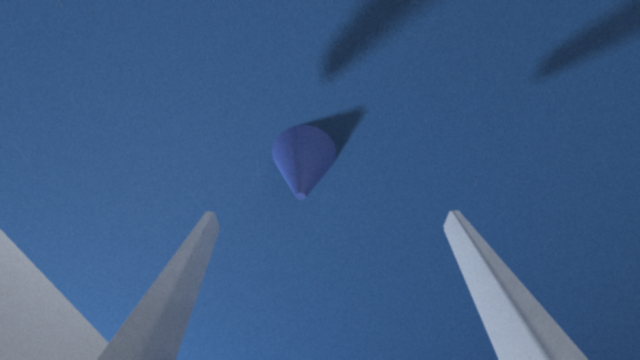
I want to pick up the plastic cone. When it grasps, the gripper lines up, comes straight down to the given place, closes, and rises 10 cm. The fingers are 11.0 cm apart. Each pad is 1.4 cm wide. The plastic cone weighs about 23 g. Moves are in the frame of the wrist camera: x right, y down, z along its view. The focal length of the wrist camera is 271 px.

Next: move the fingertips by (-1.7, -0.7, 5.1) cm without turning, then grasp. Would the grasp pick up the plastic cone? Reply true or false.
false

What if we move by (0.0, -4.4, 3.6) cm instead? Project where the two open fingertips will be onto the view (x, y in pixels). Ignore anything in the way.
(239, 139) and (419, 139)

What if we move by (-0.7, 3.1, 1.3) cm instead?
(213, 275) and (422, 274)

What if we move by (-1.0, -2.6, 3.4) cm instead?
(221, 169) and (403, 168)

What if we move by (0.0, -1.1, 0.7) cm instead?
(222, 195) and (440, 194)
